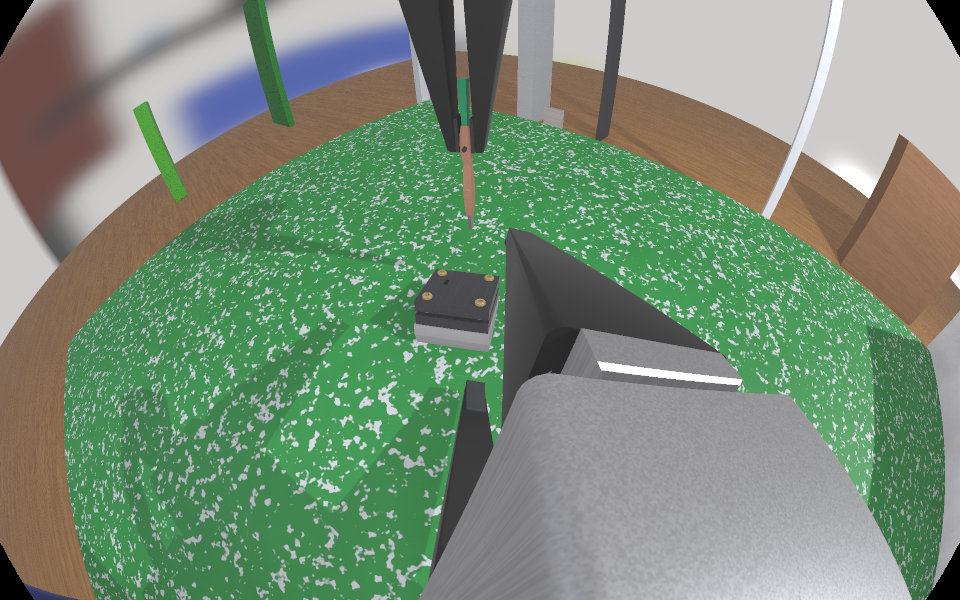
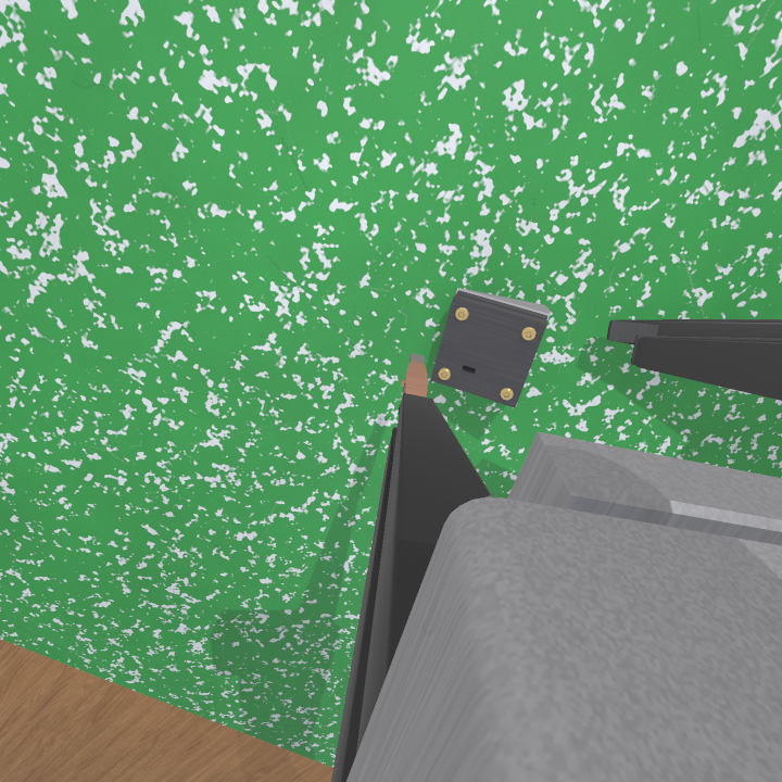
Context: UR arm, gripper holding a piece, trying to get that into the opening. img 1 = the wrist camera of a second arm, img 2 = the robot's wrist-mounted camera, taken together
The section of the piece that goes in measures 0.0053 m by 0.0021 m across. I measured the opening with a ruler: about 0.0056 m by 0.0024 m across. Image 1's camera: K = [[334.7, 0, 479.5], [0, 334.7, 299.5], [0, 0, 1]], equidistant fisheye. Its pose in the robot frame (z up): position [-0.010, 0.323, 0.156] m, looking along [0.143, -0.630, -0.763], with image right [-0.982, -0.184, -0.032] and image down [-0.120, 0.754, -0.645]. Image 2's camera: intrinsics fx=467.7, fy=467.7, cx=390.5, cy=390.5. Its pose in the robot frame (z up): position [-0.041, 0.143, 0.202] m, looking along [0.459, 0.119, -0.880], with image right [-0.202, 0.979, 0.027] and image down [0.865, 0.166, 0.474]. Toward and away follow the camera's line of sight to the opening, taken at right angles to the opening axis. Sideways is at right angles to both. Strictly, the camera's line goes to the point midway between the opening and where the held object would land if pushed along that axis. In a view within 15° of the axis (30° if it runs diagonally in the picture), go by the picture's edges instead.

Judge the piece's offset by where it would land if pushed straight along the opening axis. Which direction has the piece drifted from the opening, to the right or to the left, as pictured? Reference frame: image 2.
It has drifted to the left.
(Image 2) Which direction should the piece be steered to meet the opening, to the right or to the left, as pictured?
It should be steered to the right.
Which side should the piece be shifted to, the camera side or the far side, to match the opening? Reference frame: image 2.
The far side, 5.4 mm.
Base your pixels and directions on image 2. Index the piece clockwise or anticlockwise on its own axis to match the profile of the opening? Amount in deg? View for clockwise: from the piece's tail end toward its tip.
Anticlockwise, 1°
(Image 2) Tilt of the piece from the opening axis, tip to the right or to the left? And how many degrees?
Left, 13°
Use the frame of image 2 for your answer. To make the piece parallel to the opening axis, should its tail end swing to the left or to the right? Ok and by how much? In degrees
Left, 13°
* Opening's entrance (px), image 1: (446, 282)
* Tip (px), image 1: (471, 227)
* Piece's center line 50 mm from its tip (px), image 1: (466, 144)
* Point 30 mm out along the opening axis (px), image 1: (445, 232)
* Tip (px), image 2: (417, 356)
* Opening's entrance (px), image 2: (468, 369)
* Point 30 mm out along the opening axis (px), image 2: (456, 397)
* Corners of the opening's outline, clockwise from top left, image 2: (463, 365), (475, 369), (474, 374), (461, 370)
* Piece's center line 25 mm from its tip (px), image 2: (415, 387)
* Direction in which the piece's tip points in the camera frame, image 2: [0.08, -0.47, 0.88]
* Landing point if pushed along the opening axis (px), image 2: (432, 335)
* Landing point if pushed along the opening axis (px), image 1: (470, 269)
